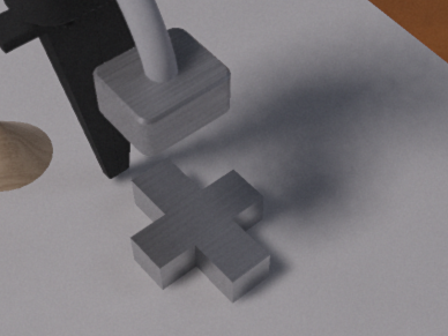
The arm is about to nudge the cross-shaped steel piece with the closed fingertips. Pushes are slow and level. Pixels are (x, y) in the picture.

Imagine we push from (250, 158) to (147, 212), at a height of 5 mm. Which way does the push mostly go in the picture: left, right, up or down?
left

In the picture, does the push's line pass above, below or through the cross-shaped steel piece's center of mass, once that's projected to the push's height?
Above it

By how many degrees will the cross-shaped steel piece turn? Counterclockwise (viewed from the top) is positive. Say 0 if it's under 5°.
37
